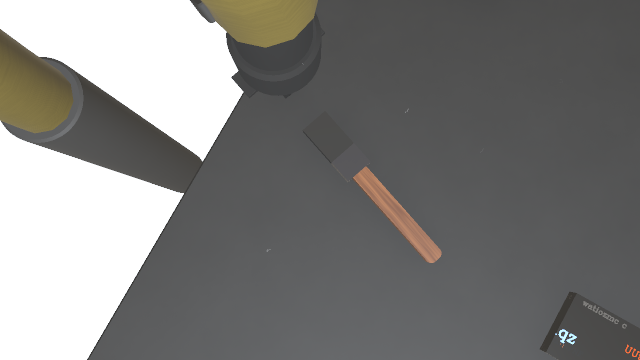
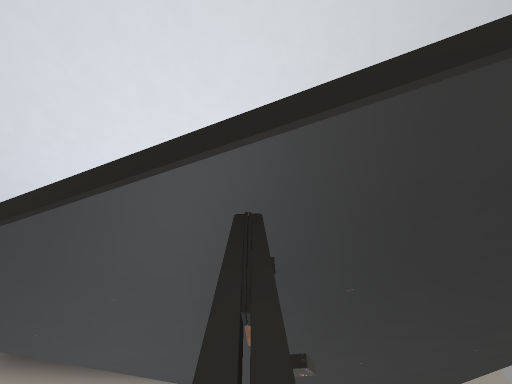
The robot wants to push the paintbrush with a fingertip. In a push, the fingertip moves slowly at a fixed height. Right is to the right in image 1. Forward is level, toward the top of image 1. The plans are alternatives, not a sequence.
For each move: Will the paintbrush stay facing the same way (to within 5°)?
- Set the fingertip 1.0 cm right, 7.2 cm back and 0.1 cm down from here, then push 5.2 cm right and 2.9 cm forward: No
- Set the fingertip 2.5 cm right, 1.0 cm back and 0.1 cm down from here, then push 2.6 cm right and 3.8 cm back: Yes
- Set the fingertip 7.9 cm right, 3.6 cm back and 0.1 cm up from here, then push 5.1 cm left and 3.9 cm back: No
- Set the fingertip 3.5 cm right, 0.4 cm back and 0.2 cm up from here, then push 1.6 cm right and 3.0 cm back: Yes
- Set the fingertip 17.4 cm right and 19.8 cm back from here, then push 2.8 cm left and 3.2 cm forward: Yes
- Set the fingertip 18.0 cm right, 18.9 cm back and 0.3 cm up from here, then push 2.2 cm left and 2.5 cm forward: Yes
